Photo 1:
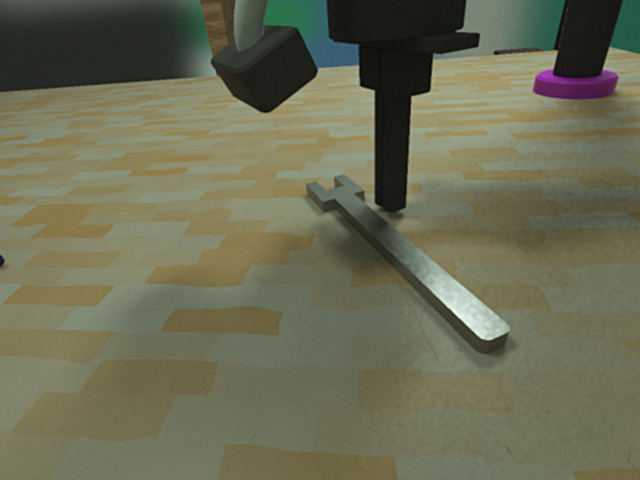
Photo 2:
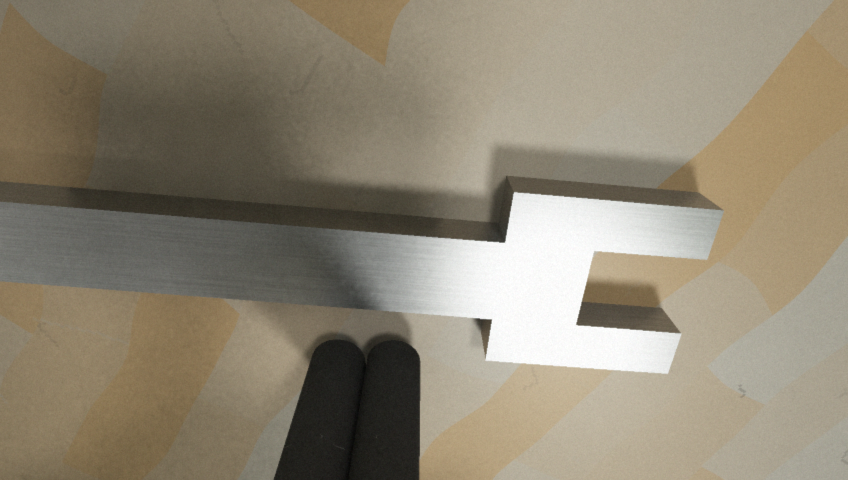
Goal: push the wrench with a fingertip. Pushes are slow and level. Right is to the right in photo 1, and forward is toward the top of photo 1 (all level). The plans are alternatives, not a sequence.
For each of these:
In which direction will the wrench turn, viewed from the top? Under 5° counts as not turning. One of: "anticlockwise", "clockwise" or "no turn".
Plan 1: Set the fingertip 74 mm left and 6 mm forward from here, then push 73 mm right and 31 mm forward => clockwise
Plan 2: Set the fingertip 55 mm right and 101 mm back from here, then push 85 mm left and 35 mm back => clockwise
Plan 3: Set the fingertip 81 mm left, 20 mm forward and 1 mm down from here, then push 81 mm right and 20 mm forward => clockwise
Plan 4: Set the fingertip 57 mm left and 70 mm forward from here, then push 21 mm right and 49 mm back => no turn
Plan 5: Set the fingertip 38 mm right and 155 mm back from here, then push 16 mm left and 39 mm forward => no turn
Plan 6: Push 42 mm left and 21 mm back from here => anticlockwise
